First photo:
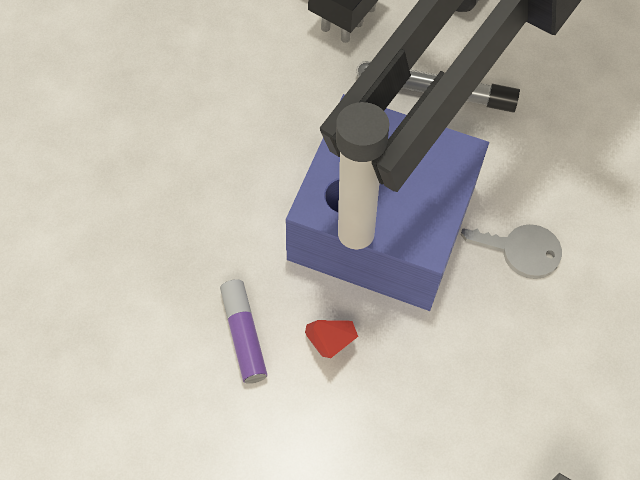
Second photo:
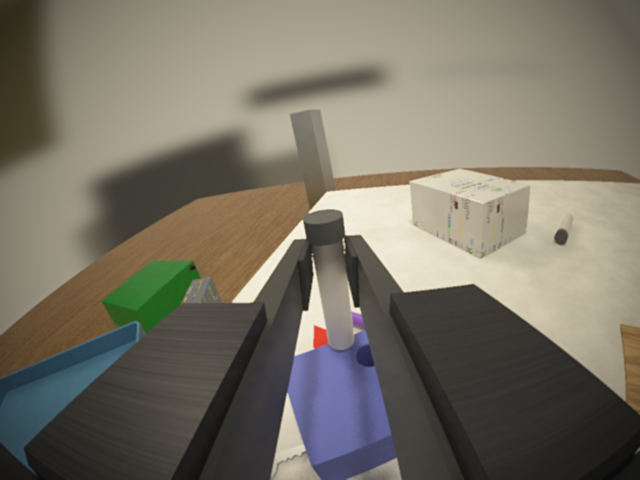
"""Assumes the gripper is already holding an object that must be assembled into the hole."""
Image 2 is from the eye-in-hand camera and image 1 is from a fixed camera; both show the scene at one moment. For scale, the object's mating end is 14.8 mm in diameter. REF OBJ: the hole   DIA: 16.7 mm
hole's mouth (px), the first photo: (345,195)
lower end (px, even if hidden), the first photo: (356,234)
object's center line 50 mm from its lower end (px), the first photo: (360,166)
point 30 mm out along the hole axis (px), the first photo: (348,156)
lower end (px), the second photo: (341,341)
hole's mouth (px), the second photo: (370,354)
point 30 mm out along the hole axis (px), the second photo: (366,313)
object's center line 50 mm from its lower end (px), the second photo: (330,267)
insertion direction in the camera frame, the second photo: [0.19, 0.89, 0.41]
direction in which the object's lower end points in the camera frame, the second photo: [0.16, 0.89, 0.42]
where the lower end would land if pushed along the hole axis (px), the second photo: (341,343)
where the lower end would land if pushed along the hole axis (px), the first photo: (356,235)

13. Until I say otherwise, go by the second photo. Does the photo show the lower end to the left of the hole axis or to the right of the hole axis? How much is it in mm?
left, 14.9 mm

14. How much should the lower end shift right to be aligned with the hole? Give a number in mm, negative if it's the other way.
14.9

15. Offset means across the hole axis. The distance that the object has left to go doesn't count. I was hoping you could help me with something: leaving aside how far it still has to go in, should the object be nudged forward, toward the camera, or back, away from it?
forward

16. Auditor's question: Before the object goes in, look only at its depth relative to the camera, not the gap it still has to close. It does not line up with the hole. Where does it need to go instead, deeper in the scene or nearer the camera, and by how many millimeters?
Nearer the camera, 12.2 mm

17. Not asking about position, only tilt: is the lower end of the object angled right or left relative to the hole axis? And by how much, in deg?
left, 2°

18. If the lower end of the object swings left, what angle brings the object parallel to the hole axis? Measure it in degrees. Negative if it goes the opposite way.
-2

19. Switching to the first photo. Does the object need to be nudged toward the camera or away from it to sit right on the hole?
Away from it
